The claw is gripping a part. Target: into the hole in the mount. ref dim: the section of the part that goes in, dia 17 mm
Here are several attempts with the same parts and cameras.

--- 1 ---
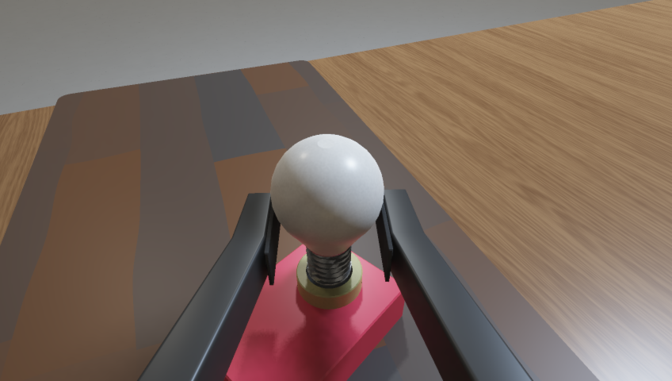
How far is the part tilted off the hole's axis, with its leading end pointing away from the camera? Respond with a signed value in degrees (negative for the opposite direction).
0
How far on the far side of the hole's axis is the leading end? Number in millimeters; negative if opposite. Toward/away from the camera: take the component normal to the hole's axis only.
0
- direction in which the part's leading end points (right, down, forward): [0.01, 0.79, 0.62]
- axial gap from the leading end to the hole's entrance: 0 mm

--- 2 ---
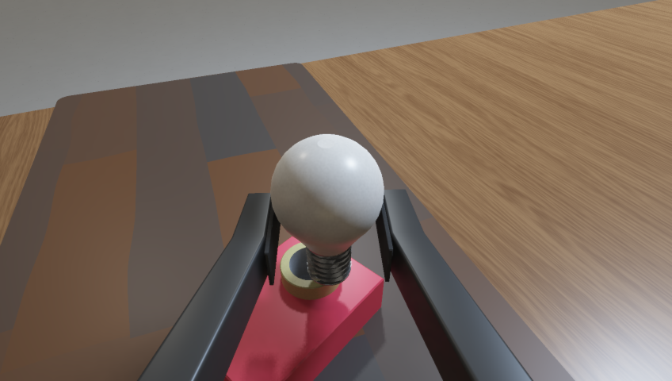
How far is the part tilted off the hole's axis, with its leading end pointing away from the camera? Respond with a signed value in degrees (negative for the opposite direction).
0
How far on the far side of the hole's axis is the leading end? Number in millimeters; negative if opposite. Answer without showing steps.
-9
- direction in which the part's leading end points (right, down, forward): [0.01, 0.79, 0.62]
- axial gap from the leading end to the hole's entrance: 6 mm

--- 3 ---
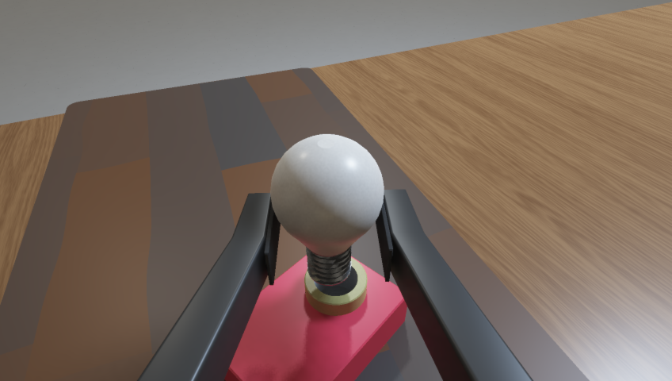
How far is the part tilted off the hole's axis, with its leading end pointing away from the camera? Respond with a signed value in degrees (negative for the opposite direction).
0
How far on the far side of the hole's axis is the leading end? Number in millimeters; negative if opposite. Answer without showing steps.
-3
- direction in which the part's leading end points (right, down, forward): [0.01, 0.79, 0.62]
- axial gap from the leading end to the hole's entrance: 9 mm

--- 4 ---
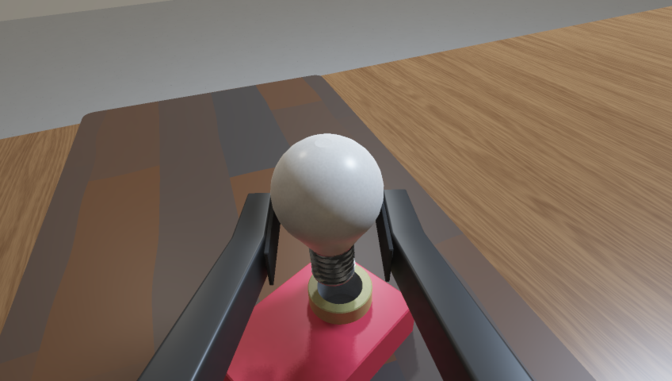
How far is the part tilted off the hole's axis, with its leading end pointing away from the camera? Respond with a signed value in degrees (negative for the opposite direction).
1
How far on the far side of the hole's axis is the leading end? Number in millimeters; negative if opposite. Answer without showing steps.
1
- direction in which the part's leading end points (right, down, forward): [0.05, 0.79, 0.61]
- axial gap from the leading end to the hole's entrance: 8 mm

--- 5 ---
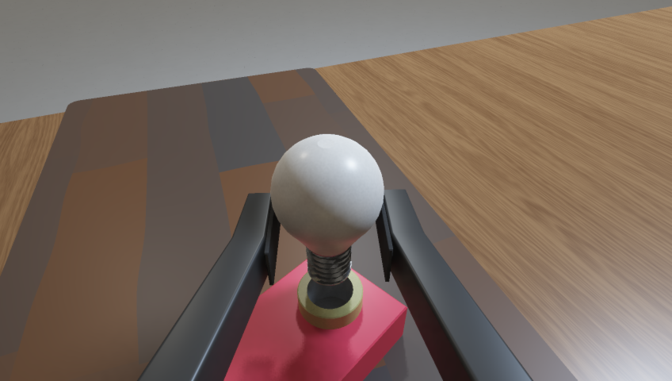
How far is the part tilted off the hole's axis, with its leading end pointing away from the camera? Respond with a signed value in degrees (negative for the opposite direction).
0
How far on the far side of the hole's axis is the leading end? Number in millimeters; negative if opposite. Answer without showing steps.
4
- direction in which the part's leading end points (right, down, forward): [0.01, 0.79, 0.62]
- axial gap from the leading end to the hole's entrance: 7 mm

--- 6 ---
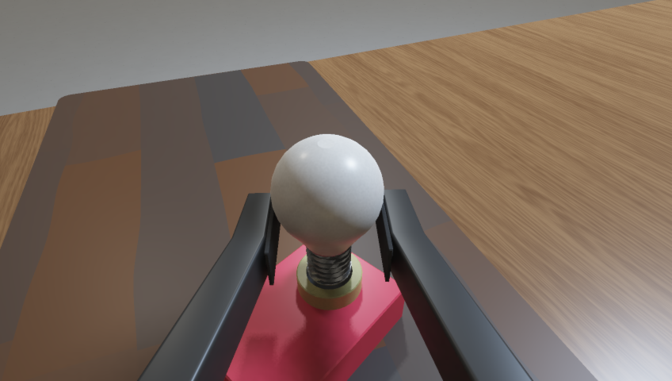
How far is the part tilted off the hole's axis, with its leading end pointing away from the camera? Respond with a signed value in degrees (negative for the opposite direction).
0
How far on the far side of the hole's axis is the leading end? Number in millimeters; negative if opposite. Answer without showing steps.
0
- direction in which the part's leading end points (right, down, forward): [0.01, 0.79, 0.62]
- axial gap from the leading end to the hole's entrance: 1 mm

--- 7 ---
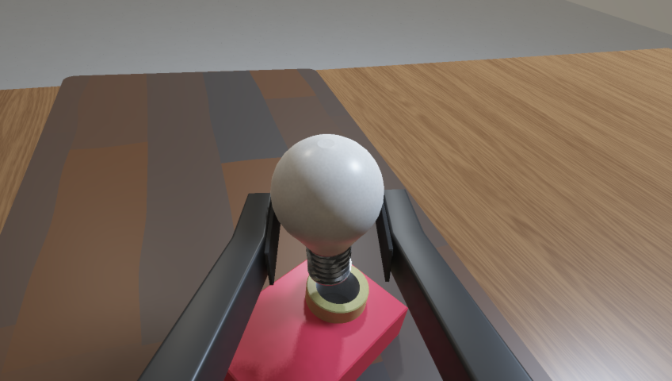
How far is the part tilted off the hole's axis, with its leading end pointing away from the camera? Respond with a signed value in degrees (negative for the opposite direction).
1
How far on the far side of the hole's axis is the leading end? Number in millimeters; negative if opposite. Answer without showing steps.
-2
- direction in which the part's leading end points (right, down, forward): [0.01, 0.79, 0.62]
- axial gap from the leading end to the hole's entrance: 11 mm

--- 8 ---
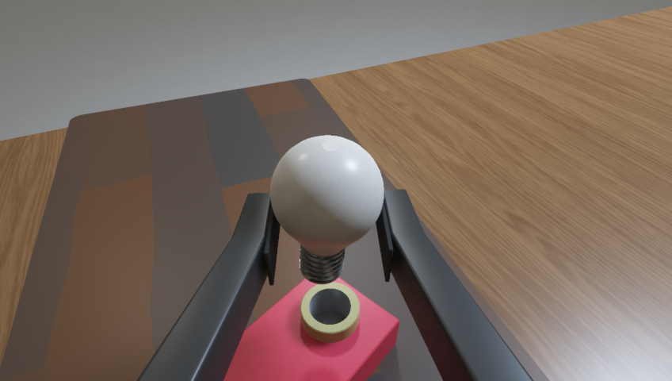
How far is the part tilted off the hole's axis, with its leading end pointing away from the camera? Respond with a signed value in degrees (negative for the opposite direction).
1
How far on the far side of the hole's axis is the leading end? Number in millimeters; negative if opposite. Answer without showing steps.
0
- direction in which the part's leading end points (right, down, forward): [-0.07, 0.76, 0.64]
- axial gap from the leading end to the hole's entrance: 26 mm
